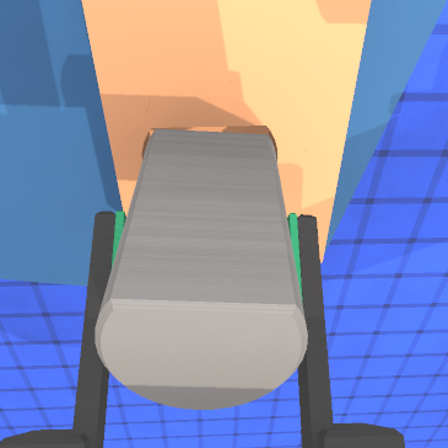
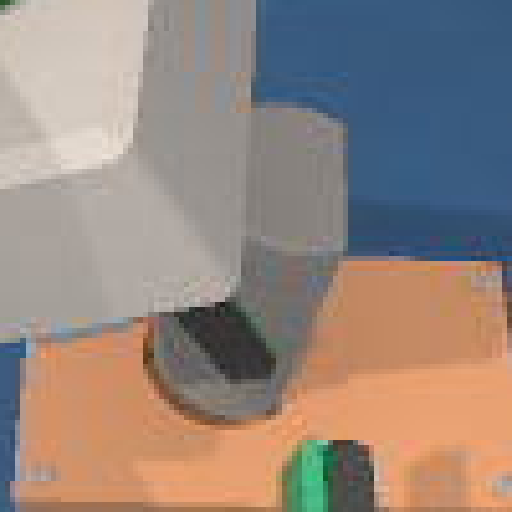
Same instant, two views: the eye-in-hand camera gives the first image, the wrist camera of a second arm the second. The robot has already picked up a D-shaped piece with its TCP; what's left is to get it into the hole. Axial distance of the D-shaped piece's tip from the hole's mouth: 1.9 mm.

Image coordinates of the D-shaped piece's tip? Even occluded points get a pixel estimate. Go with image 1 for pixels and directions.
[210, 163]

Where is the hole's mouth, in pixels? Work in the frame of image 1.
[210, 160]

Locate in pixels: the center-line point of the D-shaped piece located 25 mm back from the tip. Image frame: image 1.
[208, 219]

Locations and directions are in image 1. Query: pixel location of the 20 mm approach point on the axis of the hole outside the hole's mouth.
[211, 211]

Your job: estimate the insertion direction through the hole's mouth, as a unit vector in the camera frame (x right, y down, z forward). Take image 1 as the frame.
[-0.05, -0.65, 0.76]

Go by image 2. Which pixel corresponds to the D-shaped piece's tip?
[230, 348]

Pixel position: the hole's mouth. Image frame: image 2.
[227, 352]

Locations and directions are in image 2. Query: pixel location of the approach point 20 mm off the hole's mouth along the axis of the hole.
[232, 303]

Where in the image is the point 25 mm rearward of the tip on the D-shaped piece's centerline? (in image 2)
[254, 283]

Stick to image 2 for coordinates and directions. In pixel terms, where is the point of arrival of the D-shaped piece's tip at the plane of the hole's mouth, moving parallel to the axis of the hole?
[229, 353]

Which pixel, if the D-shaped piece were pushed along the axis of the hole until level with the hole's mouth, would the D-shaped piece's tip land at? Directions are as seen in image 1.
[210, 158]

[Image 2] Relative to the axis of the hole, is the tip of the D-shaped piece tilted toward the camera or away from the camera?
toward

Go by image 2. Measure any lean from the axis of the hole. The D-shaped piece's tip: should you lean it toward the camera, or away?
away

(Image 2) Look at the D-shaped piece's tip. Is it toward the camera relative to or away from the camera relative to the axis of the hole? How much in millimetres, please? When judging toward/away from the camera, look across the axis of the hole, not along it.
0 mm

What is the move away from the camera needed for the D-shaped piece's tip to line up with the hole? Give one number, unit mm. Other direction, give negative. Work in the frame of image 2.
0

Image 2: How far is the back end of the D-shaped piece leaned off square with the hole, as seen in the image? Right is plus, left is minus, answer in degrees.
7.6°

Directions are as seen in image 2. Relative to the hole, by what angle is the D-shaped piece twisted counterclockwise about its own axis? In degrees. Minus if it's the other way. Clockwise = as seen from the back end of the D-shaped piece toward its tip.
-3.8

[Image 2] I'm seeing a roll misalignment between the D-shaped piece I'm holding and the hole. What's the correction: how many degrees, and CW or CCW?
3.8° CCW

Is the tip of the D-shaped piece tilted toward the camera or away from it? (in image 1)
away

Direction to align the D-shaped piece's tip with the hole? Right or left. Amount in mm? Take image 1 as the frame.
0 mm
